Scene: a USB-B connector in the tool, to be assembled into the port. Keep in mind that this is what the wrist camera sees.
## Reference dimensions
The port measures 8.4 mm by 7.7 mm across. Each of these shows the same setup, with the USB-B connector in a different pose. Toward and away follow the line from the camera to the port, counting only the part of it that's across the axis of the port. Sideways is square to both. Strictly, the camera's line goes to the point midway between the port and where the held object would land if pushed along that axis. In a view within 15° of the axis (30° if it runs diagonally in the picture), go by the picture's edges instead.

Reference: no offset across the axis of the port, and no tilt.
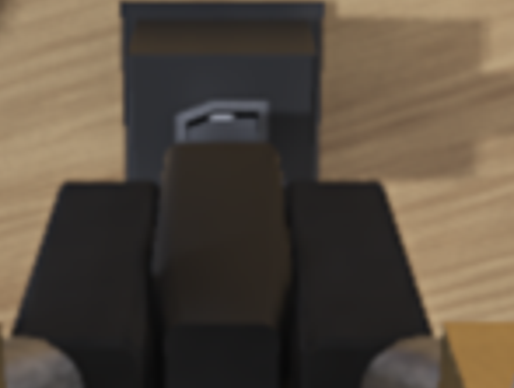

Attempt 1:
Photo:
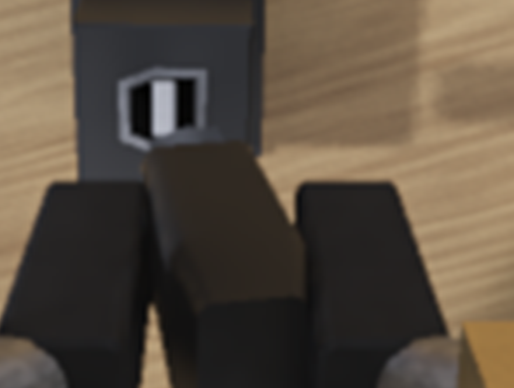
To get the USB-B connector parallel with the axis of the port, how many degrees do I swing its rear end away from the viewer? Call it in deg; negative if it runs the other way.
7

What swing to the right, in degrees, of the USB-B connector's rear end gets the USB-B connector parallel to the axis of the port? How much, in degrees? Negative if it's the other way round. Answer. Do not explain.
-9

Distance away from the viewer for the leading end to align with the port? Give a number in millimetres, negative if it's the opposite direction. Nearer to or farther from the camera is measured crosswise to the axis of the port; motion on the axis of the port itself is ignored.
-2.4

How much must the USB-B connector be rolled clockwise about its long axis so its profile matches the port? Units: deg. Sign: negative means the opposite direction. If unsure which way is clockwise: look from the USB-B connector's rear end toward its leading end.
1
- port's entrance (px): (162, 111)

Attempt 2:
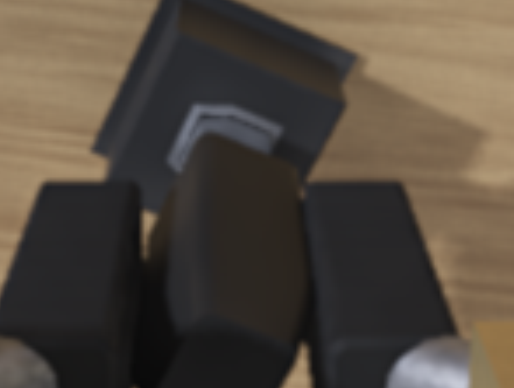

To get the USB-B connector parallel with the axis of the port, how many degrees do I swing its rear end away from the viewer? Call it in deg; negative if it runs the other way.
0

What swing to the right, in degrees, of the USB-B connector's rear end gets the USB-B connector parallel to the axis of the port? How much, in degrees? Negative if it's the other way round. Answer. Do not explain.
0

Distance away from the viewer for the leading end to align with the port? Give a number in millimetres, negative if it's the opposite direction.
0.1

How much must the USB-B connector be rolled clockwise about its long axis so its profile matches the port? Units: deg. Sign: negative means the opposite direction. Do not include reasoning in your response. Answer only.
0
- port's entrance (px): (221, 151)

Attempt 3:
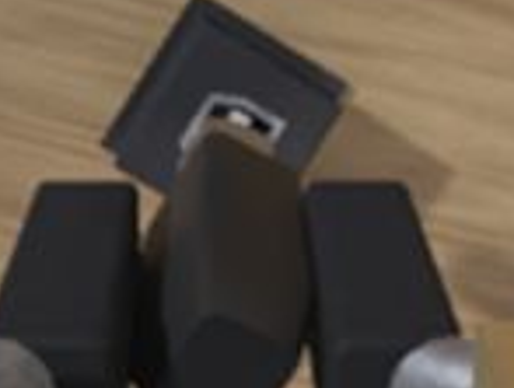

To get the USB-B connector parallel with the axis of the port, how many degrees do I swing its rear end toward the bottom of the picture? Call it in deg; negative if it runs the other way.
-10

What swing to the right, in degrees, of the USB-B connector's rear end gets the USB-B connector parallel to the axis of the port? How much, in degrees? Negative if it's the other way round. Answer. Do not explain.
3

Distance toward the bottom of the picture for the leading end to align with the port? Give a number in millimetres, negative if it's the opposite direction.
1.9

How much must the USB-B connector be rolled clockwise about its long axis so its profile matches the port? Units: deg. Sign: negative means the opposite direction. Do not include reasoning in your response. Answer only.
3
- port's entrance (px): (229, 138)

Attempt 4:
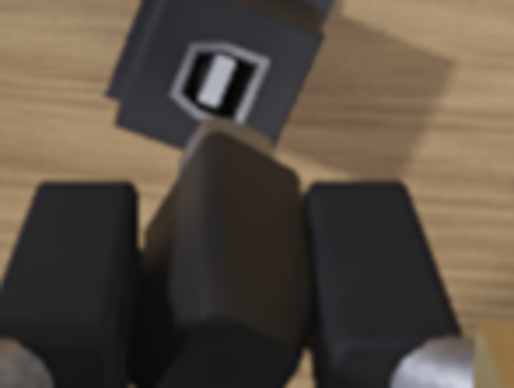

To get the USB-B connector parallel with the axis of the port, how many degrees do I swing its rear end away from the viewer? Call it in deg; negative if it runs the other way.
0

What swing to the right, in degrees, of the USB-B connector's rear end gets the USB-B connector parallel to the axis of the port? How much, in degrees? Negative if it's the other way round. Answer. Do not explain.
0

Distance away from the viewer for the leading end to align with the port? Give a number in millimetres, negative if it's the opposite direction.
-1.1

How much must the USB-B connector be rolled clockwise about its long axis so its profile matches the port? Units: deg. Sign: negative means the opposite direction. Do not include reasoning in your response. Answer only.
-9
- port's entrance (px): (217, 83)

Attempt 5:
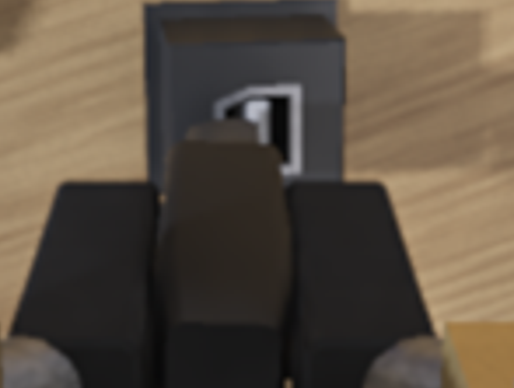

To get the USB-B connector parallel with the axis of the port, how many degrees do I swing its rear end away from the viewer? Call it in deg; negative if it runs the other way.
-2

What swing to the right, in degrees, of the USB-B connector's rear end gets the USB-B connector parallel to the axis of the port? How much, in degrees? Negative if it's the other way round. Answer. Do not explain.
8

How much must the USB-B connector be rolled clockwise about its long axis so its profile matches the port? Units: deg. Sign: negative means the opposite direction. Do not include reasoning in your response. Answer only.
-2
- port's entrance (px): (258, 131)
